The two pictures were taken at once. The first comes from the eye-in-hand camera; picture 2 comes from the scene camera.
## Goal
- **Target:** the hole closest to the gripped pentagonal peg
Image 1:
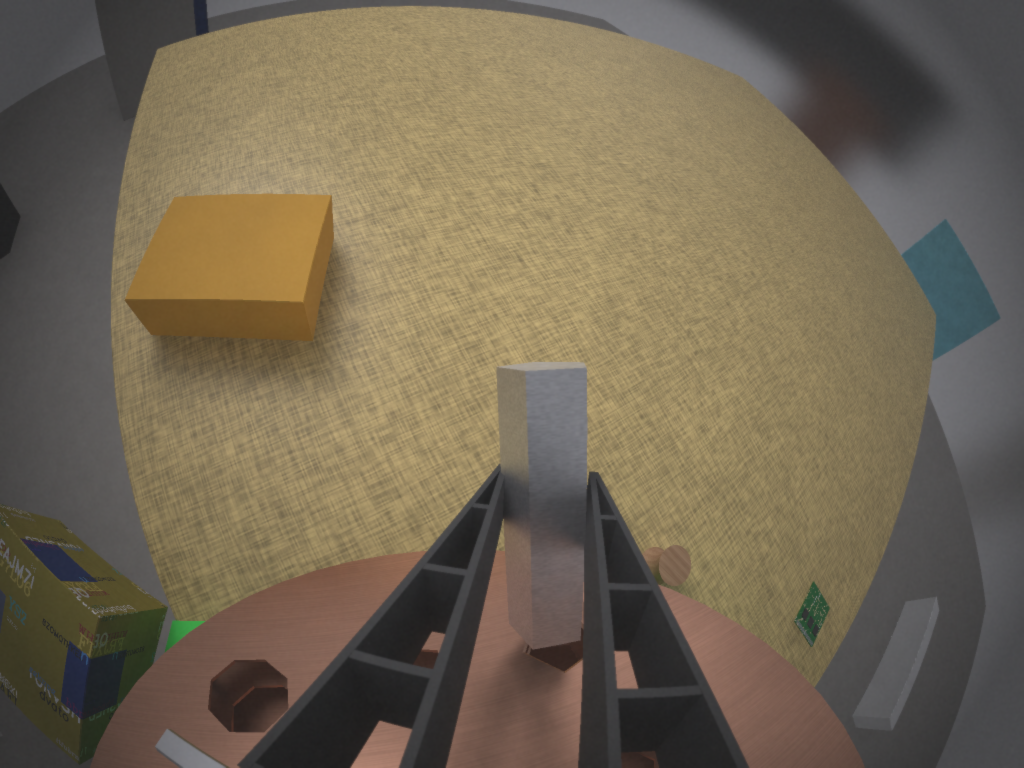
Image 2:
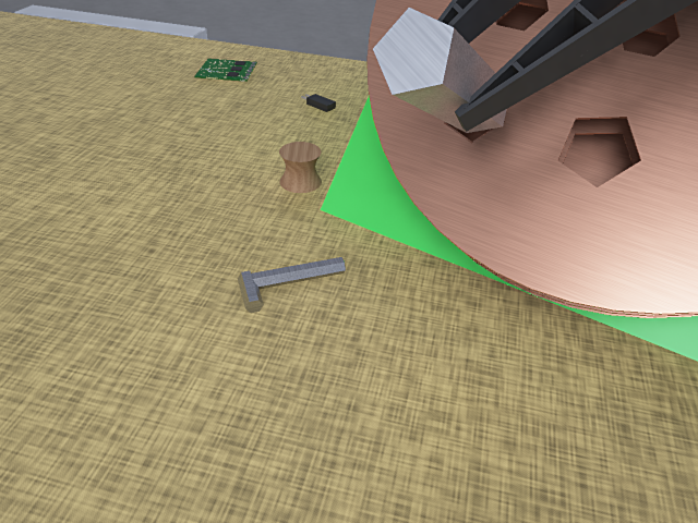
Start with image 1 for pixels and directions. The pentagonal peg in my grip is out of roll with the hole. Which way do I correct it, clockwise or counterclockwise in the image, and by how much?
Counterclockwise, by 28°.

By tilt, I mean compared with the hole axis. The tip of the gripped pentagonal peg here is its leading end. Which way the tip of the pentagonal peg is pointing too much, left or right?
It points too much to the right.

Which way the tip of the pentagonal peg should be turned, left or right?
It should be turned to the left.

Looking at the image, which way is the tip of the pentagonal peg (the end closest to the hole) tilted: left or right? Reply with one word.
right

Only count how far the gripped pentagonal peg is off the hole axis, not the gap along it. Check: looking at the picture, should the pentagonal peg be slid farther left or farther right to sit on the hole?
Farther right

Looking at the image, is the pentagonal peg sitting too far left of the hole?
Yes

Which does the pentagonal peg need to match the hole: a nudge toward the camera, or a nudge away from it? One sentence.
It needs a nudge away from the camera.

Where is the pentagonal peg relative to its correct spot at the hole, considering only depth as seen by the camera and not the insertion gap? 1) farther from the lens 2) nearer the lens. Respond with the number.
2

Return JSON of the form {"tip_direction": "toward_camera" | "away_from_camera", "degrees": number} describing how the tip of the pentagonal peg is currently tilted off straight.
{"tip_direction": "toward_camera", "degrees": 11}
